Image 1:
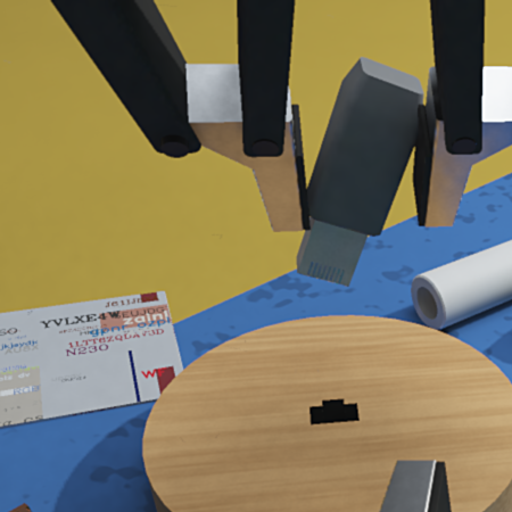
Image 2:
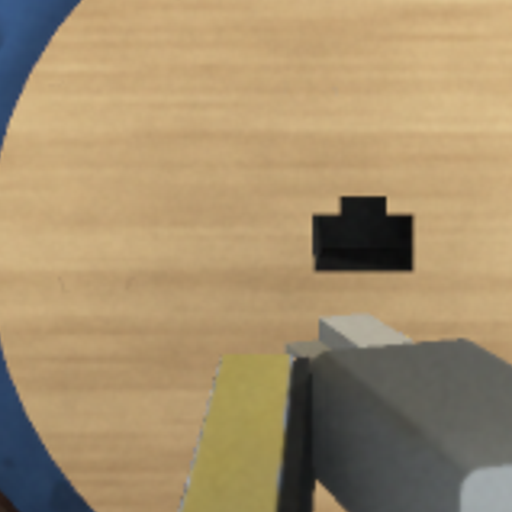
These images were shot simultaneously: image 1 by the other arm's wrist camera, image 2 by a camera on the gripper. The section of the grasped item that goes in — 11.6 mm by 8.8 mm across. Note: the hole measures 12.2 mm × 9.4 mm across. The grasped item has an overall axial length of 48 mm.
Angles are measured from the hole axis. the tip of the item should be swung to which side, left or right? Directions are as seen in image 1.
right
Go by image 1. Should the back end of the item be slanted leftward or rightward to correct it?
It should be slanted leftward.
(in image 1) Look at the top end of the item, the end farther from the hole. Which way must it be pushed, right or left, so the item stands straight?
Left
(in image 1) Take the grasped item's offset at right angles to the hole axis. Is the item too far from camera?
No
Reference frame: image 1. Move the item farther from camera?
Yes
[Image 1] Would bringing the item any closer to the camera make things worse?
Yes
